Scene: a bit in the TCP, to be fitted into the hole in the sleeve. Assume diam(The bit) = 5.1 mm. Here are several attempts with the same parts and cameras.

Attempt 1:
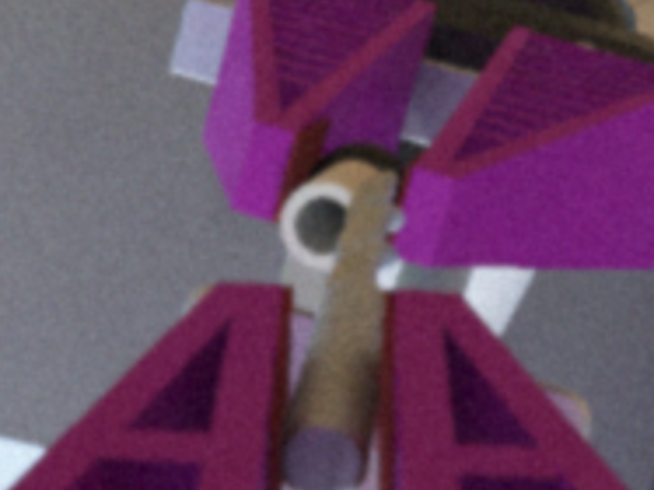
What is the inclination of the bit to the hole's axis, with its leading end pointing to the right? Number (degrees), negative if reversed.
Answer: -6
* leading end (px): (379, 196)
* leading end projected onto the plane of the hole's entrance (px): (384, 192)
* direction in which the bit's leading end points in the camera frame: [0.08, -0.20, 0.98]

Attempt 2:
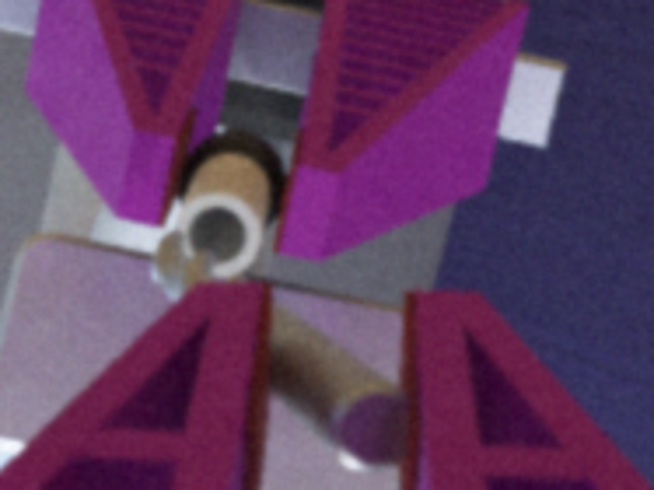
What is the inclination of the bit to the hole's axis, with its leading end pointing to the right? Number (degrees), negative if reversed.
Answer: -13
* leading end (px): (168, 255)
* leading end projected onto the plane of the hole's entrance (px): (174, 239)
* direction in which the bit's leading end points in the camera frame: [-0.26, -0.09, 0.96]

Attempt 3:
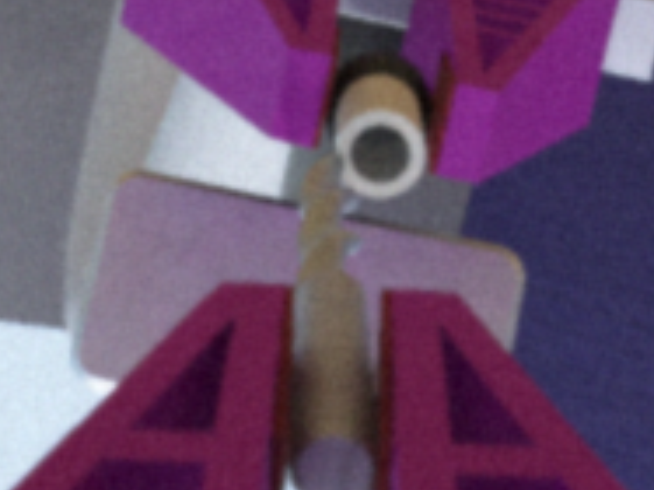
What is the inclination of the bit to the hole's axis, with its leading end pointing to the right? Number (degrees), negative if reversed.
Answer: -1
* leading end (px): (328, 177)
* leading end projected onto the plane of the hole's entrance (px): (328, 175)
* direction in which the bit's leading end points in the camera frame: [0.00, -0.23, 0.97]

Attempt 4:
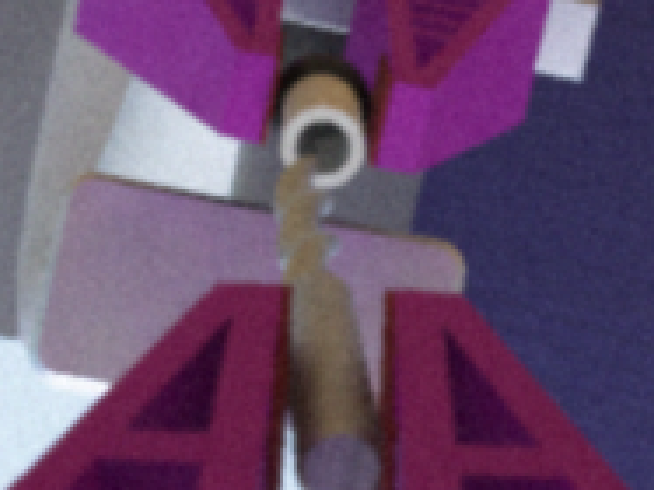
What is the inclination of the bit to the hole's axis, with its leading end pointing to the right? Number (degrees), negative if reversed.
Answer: -2
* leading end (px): (300, 180)
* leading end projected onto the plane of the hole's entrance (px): (300, 149)
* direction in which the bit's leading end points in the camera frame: [-0.05, -0.23, 0.97]

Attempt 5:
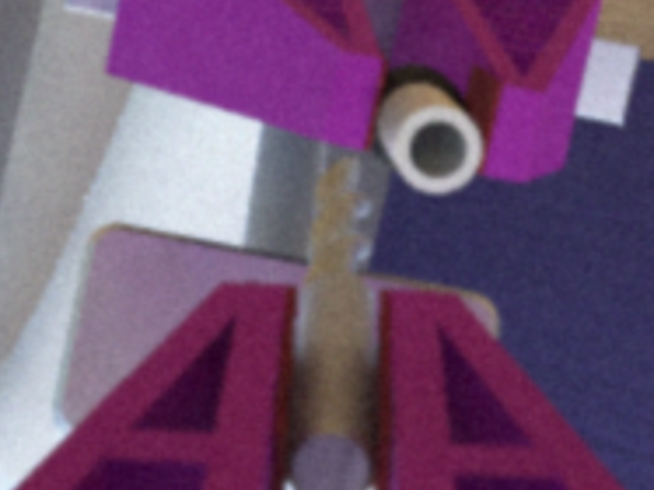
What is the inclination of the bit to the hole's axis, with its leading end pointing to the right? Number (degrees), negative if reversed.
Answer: 5
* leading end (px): (343, 181)
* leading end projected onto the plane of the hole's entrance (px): (339, 172)
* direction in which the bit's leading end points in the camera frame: [0.02, -0.23, 0.97]

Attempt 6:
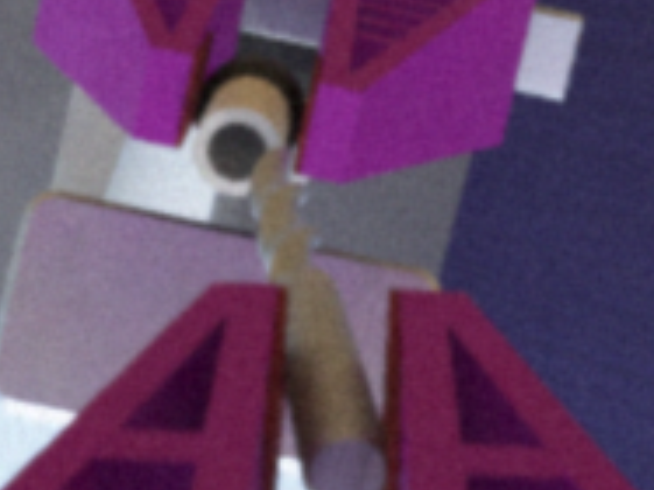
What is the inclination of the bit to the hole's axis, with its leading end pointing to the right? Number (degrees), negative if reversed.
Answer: -6
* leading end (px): (272, 170)
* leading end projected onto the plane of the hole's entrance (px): (272, 169)
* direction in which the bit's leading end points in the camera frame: [-0.09, -0.25, 0.96]
